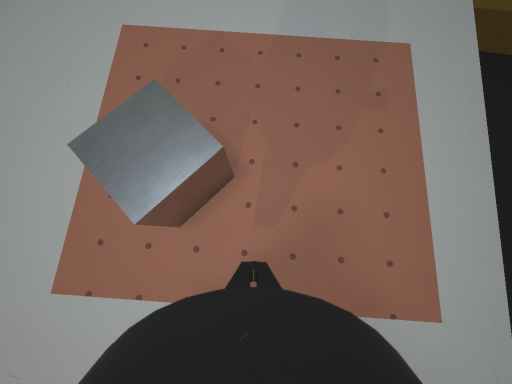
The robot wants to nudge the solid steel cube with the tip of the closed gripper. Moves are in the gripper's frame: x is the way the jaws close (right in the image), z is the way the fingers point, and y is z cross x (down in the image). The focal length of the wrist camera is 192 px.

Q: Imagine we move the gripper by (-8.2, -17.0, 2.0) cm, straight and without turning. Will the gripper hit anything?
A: Yes

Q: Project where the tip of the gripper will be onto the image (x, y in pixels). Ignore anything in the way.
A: (140, 19)

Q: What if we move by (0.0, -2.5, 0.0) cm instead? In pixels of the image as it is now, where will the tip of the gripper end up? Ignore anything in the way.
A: (254, 230)

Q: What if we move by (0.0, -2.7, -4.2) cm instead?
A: (254, 255)

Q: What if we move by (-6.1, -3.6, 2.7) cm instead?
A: (180, 205)

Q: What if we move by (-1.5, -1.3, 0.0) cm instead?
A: (231, 246)
